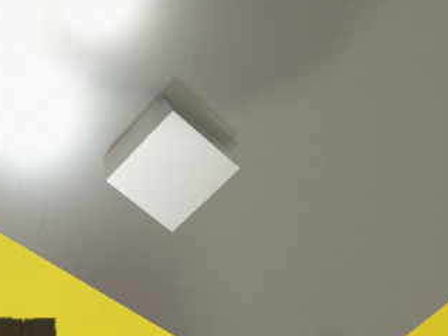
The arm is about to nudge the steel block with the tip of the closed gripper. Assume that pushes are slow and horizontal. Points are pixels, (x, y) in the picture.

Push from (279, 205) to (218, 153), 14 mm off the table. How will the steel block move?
It slides, and turns counterclockwise by about 20° (seen from above).
